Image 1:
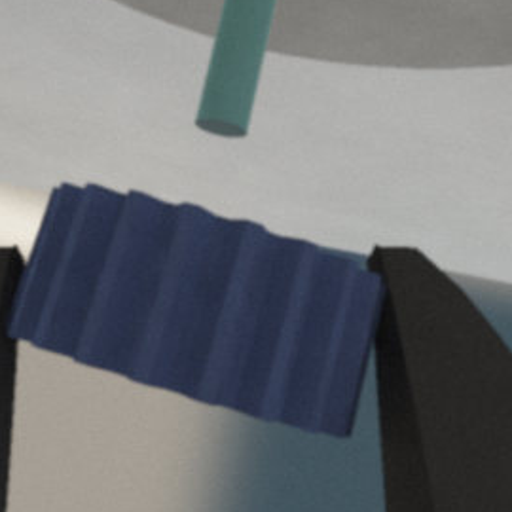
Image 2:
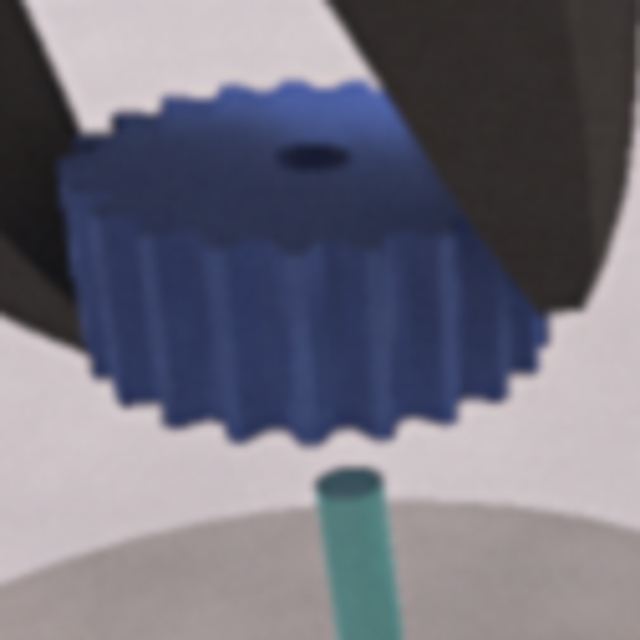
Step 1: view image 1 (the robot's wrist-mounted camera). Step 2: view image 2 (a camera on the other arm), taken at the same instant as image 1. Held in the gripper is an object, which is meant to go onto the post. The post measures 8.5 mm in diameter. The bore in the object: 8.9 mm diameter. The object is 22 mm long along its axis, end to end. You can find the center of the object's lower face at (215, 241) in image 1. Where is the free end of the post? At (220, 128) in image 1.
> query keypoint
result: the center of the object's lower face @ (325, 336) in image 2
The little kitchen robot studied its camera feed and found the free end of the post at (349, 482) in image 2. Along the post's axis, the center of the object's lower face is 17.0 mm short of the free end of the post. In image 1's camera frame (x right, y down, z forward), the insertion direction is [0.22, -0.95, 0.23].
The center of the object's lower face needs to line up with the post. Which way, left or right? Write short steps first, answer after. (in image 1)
Leading end at (215, 241), post at (220, 128)
Gap along the axis ≈ 17.0 mm
Pushed straight on, it lands at (238, 139)
Its miss has a component of 19.8 px right
Scale that way ≈ 6.23 px/mm
Offset = 19.8 / 6.23 = 3.2 mm
=> left
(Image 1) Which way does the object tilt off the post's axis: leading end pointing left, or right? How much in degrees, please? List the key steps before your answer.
Leading end at (215, 241)
20 mm back along its center line: (179, 367)
If it were straight, that would be at (187, 369)
The difference has a component of 8.3 px left
At about 6.61 px/mm, that's 8.3 / 6.61 = 1.3 mm
Its tail end leans asin(1.3 / 20) = 4° that way, so its leading end points right
=> 4 deg right
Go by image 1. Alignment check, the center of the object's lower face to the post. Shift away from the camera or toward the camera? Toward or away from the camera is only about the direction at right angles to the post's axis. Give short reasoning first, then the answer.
Image 1: leading end at (215, 241), post at (220, 128)
Image 2: leading end at (325, 336), post at (349, 482)
Let g be the gap along the axis, d the offset away from image 1's camera, and s the offset to the right in image 1
s ≈ 3.2 mm
In image 1 it looks 17.5 mm out along the axis: 0.96 g + 0.29 d = 17.5
In image 2 it looks -0.5 mm across the axis (right is positive): 0.54 d - 0.84 s = -0.5
Solving: g = 17.0 mm, d = 4.1 mm
=> toward
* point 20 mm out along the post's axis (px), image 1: (192, 251)
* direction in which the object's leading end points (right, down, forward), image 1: [0.28, -0.93, 0.23]
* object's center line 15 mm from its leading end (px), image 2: (316, 217)
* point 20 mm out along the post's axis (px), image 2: (328, 330)
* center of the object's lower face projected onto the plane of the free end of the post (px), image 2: (342, 462)
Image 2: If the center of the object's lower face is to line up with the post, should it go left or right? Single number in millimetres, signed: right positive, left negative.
+0.5
